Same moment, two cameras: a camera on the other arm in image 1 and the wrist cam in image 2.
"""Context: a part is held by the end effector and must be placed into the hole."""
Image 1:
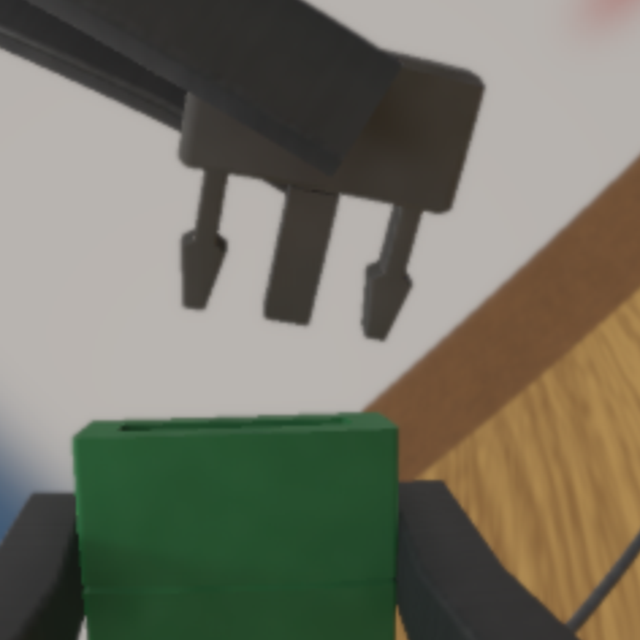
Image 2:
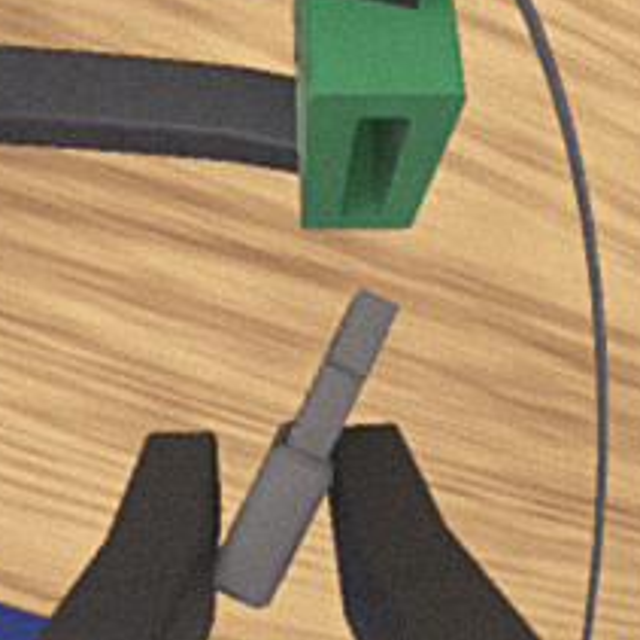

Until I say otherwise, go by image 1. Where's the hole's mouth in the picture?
[235, 424]
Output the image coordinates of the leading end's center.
[285, 316]
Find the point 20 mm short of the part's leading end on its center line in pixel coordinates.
[315, 183]
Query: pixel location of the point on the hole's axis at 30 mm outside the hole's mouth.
[228, 212]
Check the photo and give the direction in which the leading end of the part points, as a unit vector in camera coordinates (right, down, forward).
[-0.16, 0.83, 0.53]
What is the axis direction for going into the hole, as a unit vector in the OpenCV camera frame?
[0.03, 0.99, 0.10]
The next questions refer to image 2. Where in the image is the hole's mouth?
[370, 174]
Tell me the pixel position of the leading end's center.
[372, 302]
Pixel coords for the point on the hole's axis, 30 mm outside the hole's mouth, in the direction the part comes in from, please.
[381, 407]
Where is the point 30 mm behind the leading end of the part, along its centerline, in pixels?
[274, 506]
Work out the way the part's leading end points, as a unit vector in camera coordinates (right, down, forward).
[0.43, -0.90, 0.02]
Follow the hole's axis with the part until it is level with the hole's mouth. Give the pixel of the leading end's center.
[367, 195]
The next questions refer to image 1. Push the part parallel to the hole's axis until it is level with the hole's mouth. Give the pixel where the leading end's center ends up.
[288, 422]
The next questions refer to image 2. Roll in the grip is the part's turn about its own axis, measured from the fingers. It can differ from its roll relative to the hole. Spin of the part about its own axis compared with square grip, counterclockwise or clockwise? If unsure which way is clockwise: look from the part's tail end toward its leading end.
counterclockwise
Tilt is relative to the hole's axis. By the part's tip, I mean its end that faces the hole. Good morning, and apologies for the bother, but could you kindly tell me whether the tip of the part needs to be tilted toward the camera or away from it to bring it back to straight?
Away
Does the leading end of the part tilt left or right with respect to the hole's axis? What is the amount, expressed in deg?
right, 28°
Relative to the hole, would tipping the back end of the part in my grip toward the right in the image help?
Yes
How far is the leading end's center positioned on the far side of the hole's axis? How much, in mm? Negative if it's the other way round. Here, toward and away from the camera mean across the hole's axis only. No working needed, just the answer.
7.6
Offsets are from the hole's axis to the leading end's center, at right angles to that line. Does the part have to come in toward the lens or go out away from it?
in
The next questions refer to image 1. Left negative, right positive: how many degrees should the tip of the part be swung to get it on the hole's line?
12°
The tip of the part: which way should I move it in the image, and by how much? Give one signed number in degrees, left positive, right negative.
-12°
